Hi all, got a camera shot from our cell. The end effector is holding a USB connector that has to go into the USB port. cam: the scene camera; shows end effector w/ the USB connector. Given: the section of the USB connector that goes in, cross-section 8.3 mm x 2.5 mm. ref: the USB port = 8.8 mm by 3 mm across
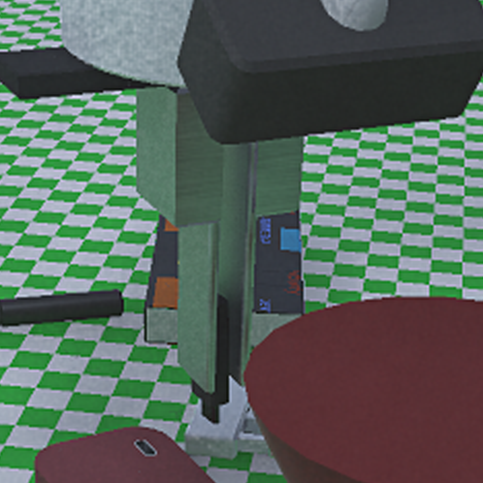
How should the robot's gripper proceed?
Swing the USB connector's top 2.4° to the right, pivoting on its bottom. Turn it 2.6° clockwise, as seen from its top. Move the USB connector 18.8 mm to the left and 3.5 mm toward the viewer. Then push it straight in.
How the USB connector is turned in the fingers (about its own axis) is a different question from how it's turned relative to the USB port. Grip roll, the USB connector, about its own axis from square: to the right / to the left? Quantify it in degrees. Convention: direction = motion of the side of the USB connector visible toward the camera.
Unclear from this view: somewhere between 4.0° left and 30.0° right. I'd look again from closer, or from another side.
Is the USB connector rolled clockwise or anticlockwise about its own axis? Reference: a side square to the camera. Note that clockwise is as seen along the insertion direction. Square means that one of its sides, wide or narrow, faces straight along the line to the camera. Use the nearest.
anticlockwise
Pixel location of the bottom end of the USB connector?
(210, 418)
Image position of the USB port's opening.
(145, 448)
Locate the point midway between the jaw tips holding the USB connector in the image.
(212, 374)
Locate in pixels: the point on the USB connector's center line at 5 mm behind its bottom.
(210, 403)
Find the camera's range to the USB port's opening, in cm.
41.4 cm
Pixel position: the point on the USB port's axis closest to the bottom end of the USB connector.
(145, 423)
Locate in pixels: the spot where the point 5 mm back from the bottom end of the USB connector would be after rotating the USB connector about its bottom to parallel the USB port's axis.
(211, 403)
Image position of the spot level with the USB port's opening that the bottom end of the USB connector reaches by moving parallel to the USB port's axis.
(209, 443)
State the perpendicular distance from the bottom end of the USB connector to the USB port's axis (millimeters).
19.1 mm
